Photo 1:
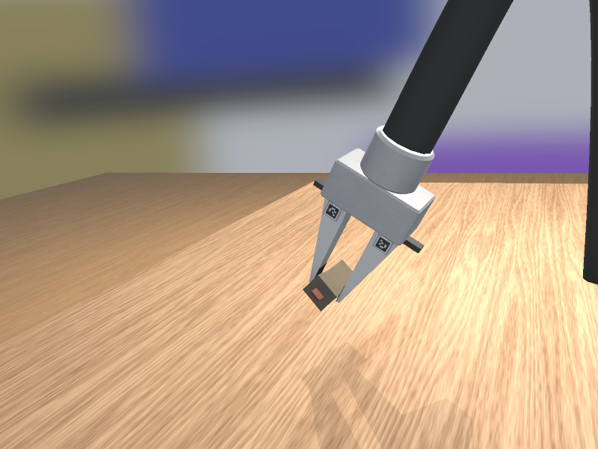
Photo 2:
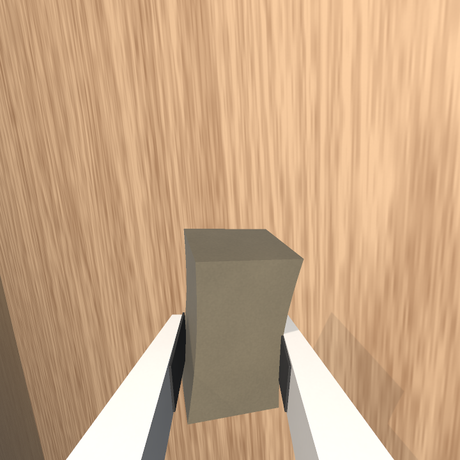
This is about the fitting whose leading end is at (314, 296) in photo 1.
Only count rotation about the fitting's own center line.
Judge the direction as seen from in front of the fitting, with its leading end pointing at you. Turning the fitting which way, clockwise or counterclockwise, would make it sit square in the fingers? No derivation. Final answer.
Counterclockwise
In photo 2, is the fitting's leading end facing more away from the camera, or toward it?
Away
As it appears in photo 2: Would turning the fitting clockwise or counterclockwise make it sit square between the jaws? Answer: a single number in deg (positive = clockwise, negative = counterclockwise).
15
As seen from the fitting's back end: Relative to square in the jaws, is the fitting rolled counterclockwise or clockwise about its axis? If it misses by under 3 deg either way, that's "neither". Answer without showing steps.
Counterclockwise
